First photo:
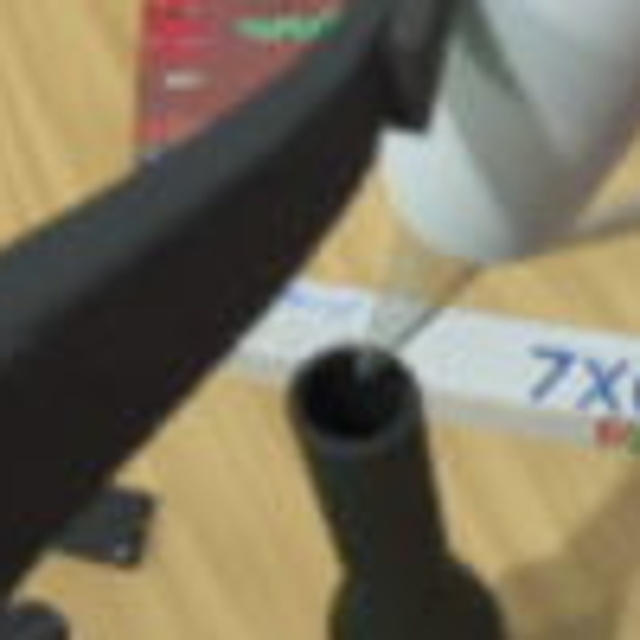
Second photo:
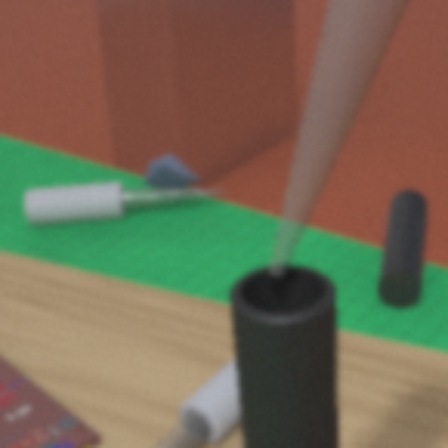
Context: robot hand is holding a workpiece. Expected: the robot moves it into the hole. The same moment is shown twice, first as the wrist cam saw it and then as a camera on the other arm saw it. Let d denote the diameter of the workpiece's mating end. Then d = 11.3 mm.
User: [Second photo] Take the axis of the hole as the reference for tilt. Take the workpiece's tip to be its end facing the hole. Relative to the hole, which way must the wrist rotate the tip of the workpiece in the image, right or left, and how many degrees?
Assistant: Right, 19 degrees
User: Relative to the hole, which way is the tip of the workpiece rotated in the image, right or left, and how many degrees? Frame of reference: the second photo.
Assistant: Left, 19 degrees
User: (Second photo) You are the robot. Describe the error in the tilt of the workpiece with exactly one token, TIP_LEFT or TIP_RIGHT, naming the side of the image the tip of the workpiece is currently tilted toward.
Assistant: TIP_LEFT
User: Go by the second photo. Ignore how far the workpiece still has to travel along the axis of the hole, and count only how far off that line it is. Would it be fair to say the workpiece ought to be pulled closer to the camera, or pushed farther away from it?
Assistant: pulled
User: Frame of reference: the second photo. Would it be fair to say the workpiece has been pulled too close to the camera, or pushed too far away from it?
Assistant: pushed
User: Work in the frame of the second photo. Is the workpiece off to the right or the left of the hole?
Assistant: It's off to the left.
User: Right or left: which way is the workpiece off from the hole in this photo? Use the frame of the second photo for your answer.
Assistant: It's off to the left.
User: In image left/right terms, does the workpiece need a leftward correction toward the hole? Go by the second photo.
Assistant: No
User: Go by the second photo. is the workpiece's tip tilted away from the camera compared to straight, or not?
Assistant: no
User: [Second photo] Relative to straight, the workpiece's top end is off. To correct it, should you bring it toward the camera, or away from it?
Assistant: toward
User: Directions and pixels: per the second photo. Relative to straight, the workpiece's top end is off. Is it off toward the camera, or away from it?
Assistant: away
